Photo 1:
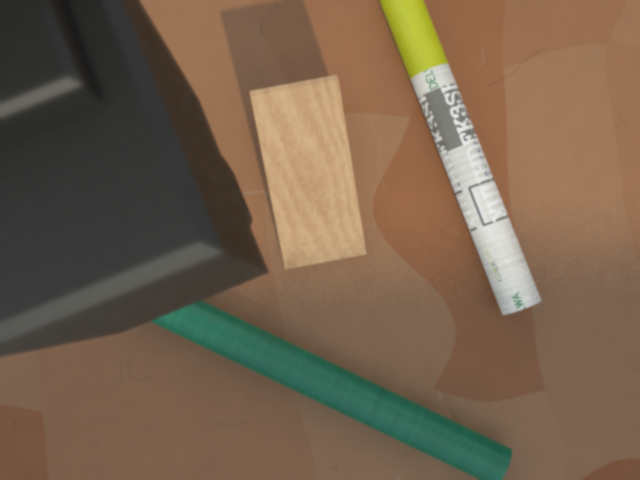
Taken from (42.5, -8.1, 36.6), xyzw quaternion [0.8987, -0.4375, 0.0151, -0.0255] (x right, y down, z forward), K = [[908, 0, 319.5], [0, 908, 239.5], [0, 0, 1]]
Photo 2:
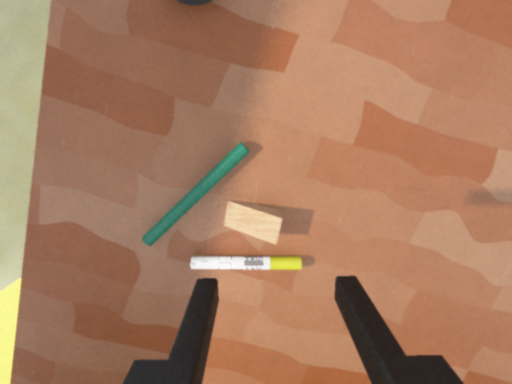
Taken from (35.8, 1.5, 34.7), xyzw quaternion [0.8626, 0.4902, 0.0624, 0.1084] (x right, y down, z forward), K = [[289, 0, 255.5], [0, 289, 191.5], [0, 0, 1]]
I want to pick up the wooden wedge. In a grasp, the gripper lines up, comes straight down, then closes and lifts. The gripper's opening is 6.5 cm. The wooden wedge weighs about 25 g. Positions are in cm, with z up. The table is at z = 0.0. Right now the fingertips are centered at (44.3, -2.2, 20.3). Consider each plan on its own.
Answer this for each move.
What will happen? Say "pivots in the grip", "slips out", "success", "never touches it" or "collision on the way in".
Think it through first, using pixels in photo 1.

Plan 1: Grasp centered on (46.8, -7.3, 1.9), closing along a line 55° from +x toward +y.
Open fingertips: (342, 113) and (392, 274)
Their height above the table: 1.9 cm
Way in: a finger hits the wooden wedge at (337, 75).
Answer: collision on the way in

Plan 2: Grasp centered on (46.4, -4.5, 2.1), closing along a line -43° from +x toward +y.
Open fingertips: (220, 168) and (388, 141)
Their height above the table: 2.1 cm
Way in: clear.
The fingers overlap it by 0.6 cm from their tips.
Width at the pads: 3.2 cm
Once gripped, the pads press on it head-on.
Weight: about 25 g
Center of mass: (306, 155), 0.1 cm horizontally from the middle of where it's gripped
The pads can hold that.
Answer: success

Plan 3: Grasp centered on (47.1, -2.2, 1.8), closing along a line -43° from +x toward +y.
Open fingertips: (185, 118) and (351, 92)
Their height above the table: 1.8 cm
Way in: clear.
The fingers overlap it by 1.6 cm from their tips.
Width at the pads: 3.3 cm
Once gripped, the pads press on it about 5° from head-on.
Weight: about 25 g
Center of mass: (306, 155), 2.1 cm horizontally from the middle of where it's gripped
The pads can hold that.
Answer: success

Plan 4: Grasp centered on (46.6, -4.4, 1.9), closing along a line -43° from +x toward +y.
Open fingertips: (222, 164) and (389, 138)
Their height above the table: 1.9 cm
Way in: clear.
The fingers overlap it by 0.8 cm from their tips.
Width at the pads: 3.2 cm
Once gripped, the pads press on it head-on.
Weight: about 25 g
Center of mass: (306, 155), 0.1 cm horizontally from the middle of where it's gripped
The pads can hold that.
Answer: success

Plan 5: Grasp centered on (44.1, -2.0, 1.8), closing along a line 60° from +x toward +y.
Open fingertips: (184, 87) and (246, 242)
Their height above the table: 1.8 cm
Way in: clear.
Between the pads: nothing. They close 0.8 cm to the side of it.
Answer: never touches it

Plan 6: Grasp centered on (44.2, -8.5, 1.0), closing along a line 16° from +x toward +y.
Open fingertips: (319, 342) and (381, 189)
Their height above the table: 1.0 cm
Way in: a finger hits the rod at (293, 365).
Answer: collision on the way in

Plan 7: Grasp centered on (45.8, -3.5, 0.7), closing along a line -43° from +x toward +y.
Open fingertips: (196, 170) and (357, 145)
Their height above the table: 0.7 cm
Way in: clear.
The fingers overlap it by 2.1 cm from their tips.
Width at the pads: 3.2 cm
Once gripped, the pads press on it head-on.
Weight: about 25 g
Center of mass: (306, 155), 0.2 cm horizontally from the middle of where it's gripped
The pads can hold that.
Answer: success

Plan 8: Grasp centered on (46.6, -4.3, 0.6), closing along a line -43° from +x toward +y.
Open fingertips: (223, 168) and (384, 142)
Their height above the table: 0.6 cm
Way in: clear.
The fingers overlap it by 2.2 cm from their tips.
Width at the pads: 3.2 cm
Once gripped, the pads press on it head-on.
Weight: about 25 g
Center of mass: (306, 155), 0.1 cm horizontally from the middle of where it's gripped
The pads can hold that.
Answer: success
